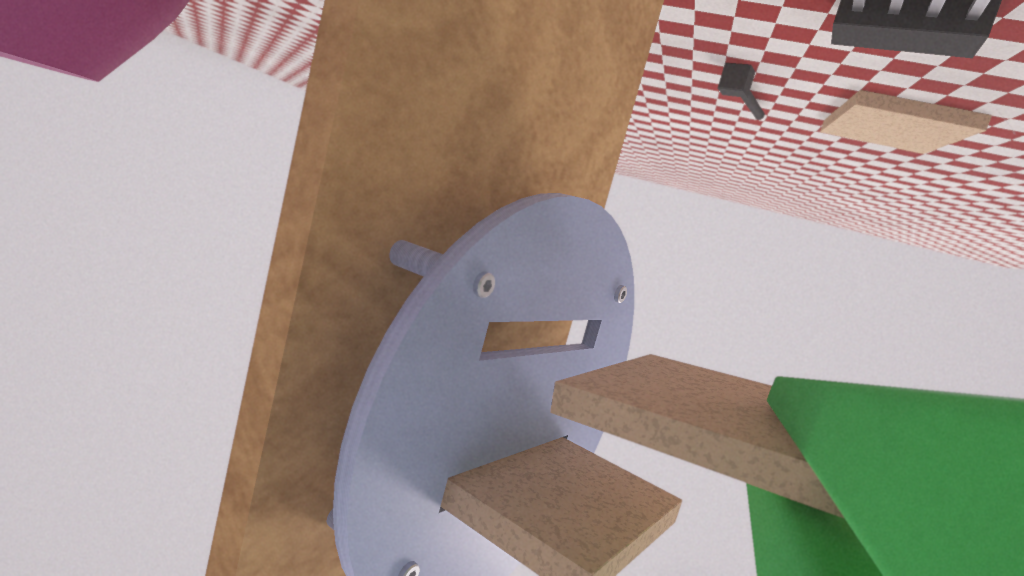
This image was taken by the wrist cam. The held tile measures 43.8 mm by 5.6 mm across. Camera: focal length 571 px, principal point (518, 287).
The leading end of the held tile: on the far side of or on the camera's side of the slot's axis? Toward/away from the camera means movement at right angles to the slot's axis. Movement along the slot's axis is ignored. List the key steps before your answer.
Leading end at (607, 378), slot at (549, 337)
Gap along the axis ≈ 13.9 mm
Pushed straight in, it lands at (551, 354)
Its miss has a component of 8.5 px away from the camera
Scale that way ≈ 2.21 px/mm
Offset = 8.5 / 2.21 = 3.8 mm
Answer: far side

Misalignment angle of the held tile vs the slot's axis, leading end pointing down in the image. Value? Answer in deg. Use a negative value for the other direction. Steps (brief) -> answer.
Leading end at (607, 378)
30 mm back along its center line: (761, 424)
If it were straight, that would be at (756, 442)
The difference has a component of 18.6 px up in the image
At about 5.72 px/mm, that's 18.6 / 5.72 = 3.3 mm
Its back end leans asin(3.3 / 30) = 6° that way, so its leading end points down in the image
Answer: 6

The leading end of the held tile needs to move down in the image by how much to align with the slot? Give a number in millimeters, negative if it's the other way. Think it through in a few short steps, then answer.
Leading end at (607, 378), slot at (549, 337)
Gap along the axis ≈ 13.9 mm
Pushed straight in, it lands at (551, 354)
Its miss has a component of 15.2 px down in the image
Scale that way ≈ 4.66 px/mm
Offset = 15.2 / 4.66 = 3.3 mm
Answer: -3.3

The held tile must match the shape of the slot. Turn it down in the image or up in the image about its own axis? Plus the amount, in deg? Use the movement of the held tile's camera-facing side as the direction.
up, 3°

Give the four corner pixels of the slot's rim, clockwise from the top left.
(489, 322), (601, 319), (593, 348), (478, 360)

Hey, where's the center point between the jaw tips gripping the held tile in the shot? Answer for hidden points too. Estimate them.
(770, 421)

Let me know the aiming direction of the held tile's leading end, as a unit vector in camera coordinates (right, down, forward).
[-0.81, -0.18, 0.55]

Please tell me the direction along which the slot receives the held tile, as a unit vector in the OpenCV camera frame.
[-0.78, -0.29, 0.55]

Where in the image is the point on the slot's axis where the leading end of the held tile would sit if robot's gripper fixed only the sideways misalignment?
(606, 360)
